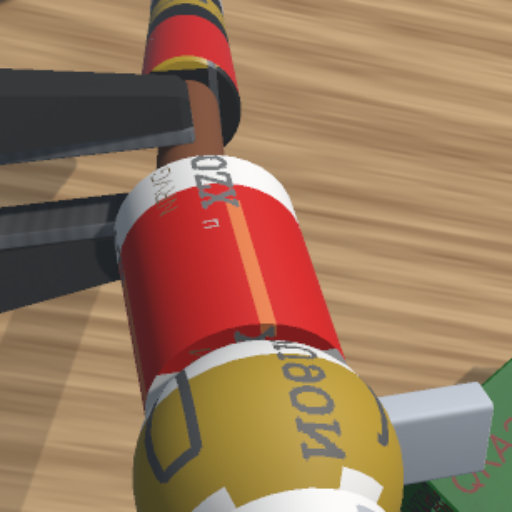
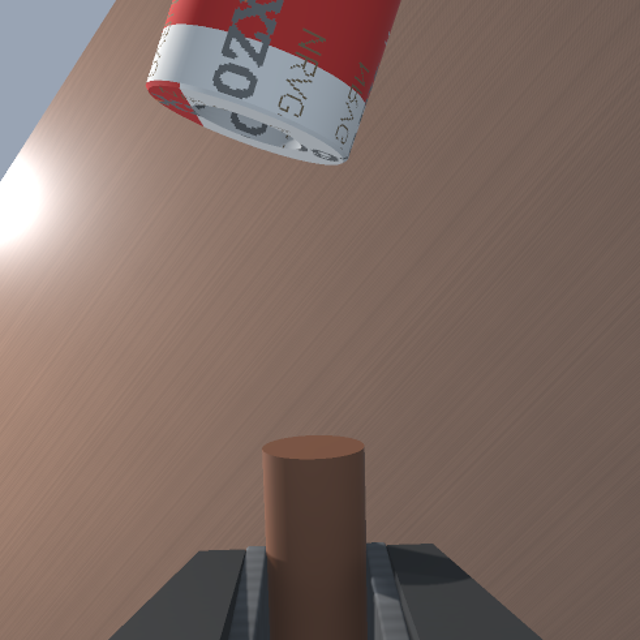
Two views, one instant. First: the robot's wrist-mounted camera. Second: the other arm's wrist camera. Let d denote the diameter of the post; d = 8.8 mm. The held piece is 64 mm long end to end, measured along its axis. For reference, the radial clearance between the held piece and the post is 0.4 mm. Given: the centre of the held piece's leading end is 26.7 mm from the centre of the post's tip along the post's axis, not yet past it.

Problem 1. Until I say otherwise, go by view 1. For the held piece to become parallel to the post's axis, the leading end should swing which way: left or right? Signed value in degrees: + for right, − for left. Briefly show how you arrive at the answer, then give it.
Leading end at (205,230)
30 mm back along its center line: (264,459)
If it were straight, that would be at (212,355)
The difference has a component of 49.7 px right
At about 13.06 px/mm, that's 49.7 / 13.06 = 3.8 mm
Its rear end leans asin(3.8 / 30) = 7° that way, so its leading end points left
Final answer: 7

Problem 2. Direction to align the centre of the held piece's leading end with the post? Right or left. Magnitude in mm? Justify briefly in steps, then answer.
Leading end at (205,230), post at (192,199)
Gap along the axis ≈ 26.7 mm
Pushed straight on, it lands at (201,158)
Its miss has a component of 10.7 px right
Scale that way ≈ 8.69 px/mm
Offset = 10.7 / 8.69 = 1.2 mm
Final answer: Left, 1.2 mm

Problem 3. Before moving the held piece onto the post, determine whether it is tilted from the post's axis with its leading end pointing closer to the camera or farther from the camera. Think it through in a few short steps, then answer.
If it were straight, the held piece would be seen about 18° from end-on
It's seen about 38° from end-on
Its rear end leans 38 - 18 = 20° farther from the camera, so its leading end points closer to the camera
Final answer: Closer

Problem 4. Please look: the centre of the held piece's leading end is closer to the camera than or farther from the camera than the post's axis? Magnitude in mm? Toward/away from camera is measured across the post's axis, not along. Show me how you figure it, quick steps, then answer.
View 1: leading end at (205,230), post at (192,199)
View 2: leading end at (247,127), post at (313,446)
Let g be the gap along the axis, d the offset away from view 1's camera, and s the offset to the right in view 1
s ≈ 1.2 mm
In view 1 it looks 2.9 mm out along the axis: 0.28 g + 0.96 d - 0.01 s = 2.9
In view 2 it looks 26.3 mm out along the axis: 0.97 g - 0.02 d + 0.23 s = 26.3
Solving: g = 26.7 mm, d = -4.8 mm
Final answer: Closer, 4.8 mm
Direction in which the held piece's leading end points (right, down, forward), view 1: [-0.25, -0.71, 0.66]
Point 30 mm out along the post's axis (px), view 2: (302,81)
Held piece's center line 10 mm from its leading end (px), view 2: (285,9)
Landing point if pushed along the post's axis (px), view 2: (259,443)

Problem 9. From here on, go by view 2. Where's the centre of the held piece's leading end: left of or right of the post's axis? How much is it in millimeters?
Left, 4.6 mm

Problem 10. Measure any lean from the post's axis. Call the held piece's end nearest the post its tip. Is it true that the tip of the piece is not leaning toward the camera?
No
